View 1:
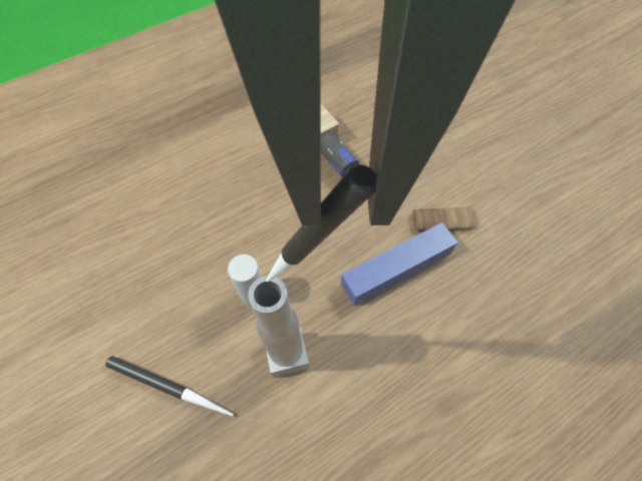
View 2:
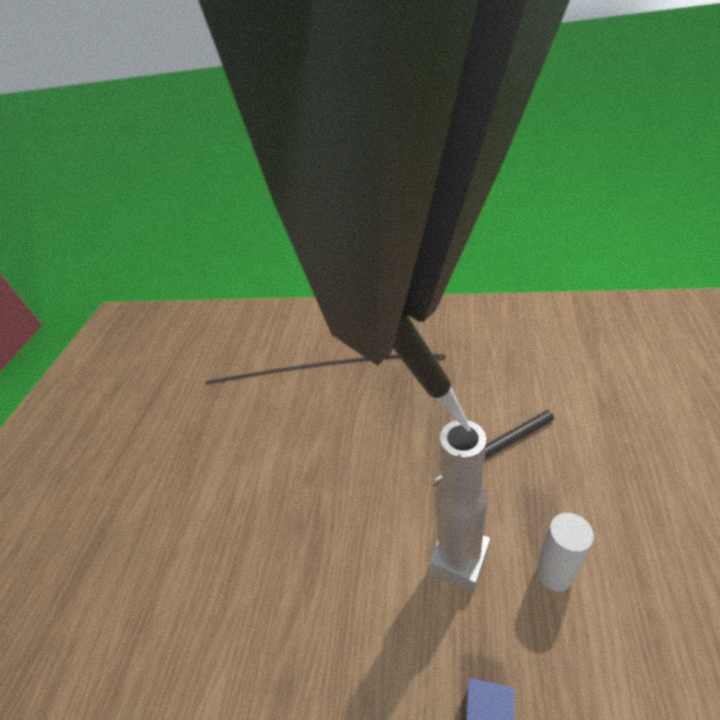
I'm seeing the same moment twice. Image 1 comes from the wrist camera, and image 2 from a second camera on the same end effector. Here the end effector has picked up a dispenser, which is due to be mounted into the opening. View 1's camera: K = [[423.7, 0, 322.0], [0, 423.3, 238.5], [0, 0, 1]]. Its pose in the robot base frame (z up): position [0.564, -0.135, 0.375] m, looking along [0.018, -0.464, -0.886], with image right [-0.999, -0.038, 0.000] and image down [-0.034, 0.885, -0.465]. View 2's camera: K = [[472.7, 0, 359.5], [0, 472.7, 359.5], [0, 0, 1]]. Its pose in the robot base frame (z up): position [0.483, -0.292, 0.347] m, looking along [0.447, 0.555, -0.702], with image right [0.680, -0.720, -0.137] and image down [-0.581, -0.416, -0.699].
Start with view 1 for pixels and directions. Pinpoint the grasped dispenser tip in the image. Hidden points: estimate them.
[267, 280]
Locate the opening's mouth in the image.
[267, 293]
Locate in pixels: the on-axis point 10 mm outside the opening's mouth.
[265, 287]
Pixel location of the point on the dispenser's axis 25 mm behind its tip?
[280, 267]
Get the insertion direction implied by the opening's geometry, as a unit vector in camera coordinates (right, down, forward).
[0.00, 0.46, 0.89]
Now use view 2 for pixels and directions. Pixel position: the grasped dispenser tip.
[468, 429]
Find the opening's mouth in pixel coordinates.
[462, 437]
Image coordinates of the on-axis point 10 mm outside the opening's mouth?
[463, 425]
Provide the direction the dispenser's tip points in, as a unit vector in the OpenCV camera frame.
[0.44, 0.48, 0.76]
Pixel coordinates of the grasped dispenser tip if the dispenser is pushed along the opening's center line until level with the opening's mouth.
[468, 443]
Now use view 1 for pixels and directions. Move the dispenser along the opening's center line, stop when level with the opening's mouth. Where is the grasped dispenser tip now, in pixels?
[269, 287]
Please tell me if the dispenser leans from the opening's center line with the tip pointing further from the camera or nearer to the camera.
Further
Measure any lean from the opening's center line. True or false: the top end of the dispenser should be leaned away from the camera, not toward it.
True
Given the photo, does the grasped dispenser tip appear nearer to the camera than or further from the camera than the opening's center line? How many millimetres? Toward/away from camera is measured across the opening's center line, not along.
3.2 mm further
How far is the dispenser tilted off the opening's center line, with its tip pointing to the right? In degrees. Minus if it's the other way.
-17
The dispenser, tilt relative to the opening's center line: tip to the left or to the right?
Left
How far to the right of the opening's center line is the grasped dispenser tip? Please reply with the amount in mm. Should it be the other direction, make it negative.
2.3
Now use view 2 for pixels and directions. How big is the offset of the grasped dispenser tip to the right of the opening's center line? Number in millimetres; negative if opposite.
2.7
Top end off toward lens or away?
toward
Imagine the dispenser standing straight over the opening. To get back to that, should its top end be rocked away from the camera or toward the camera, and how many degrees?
Away from the camera, 15 degrees.
